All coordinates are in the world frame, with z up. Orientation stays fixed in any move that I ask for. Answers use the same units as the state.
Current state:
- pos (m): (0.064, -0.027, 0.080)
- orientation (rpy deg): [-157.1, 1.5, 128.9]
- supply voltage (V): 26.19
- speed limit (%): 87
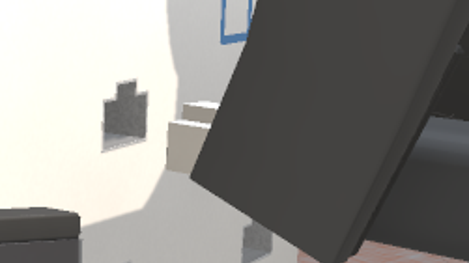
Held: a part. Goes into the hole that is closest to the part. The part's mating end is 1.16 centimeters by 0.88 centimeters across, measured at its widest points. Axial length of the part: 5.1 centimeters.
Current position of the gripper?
(0.064, -0.027, 0.080)
